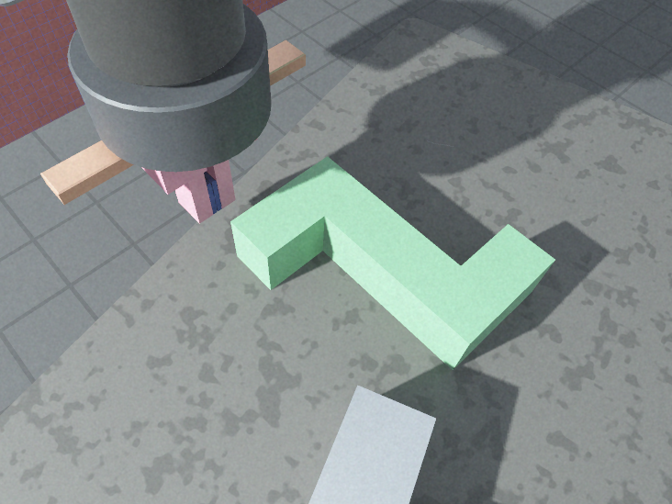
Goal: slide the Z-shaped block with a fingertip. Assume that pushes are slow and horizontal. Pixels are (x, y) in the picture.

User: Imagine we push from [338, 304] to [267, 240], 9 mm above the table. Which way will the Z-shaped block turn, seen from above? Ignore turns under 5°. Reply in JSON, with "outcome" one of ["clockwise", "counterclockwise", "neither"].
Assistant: {"outcome": "clockwise"}
